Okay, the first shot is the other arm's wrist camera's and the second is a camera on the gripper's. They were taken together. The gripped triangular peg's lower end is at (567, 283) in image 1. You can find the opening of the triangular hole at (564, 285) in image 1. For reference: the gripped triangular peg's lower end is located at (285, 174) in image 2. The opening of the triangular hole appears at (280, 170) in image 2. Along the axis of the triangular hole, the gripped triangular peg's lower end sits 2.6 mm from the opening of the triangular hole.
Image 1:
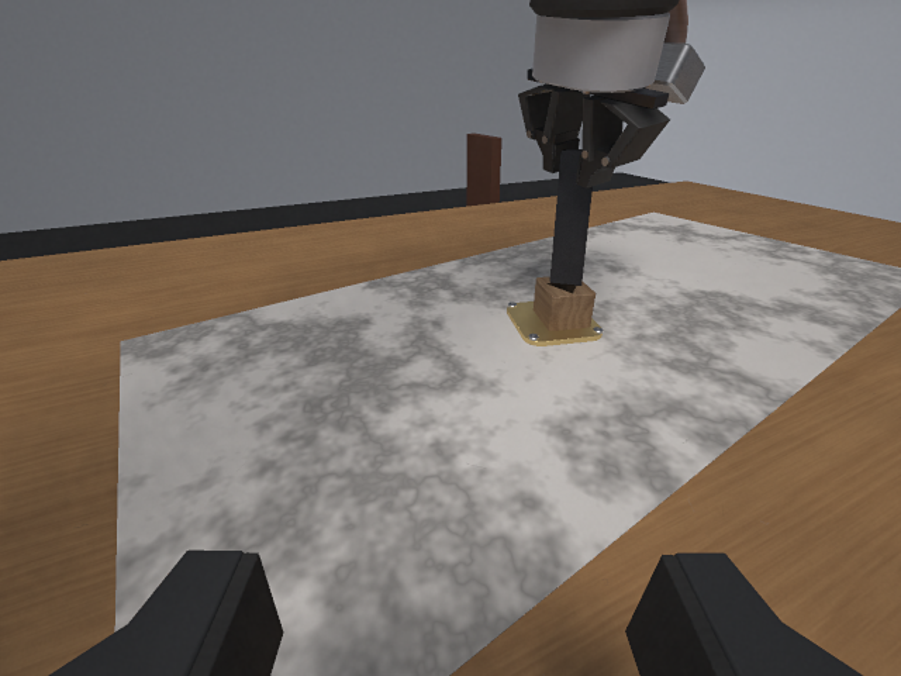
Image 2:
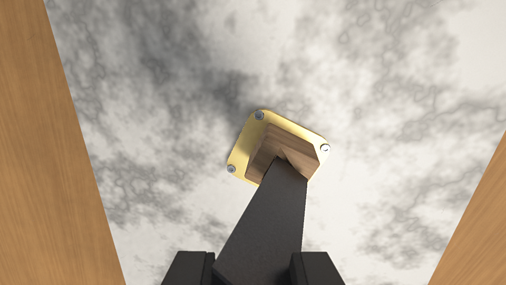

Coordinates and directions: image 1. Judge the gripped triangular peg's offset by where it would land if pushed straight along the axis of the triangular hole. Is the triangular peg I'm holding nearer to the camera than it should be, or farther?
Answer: It's nearer than it should be.

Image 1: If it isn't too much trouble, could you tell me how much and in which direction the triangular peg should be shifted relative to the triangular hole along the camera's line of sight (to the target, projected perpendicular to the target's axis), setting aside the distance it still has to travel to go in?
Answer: 2.4 mm away from the camera

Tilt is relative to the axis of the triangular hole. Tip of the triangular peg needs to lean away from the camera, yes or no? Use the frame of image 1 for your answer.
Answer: Yes

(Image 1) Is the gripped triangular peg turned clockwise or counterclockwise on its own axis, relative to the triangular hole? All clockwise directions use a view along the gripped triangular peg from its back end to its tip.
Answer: counterclockwise

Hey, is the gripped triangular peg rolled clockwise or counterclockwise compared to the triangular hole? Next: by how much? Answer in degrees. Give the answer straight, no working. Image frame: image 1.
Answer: counterclockwise, 22°

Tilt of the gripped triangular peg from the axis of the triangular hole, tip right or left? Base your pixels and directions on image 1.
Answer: right

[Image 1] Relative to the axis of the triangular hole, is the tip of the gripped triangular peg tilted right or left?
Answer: right

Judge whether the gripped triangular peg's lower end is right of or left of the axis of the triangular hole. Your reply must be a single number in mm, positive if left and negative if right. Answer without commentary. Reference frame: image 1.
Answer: -1.7

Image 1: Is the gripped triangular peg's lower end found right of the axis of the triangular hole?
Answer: yes
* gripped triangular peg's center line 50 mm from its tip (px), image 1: (575, 208)
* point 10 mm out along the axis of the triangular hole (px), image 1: (566, 271)
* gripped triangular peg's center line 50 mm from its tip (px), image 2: (268, 224)
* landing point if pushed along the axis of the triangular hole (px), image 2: (285, 172)
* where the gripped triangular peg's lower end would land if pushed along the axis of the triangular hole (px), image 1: (567, 286)
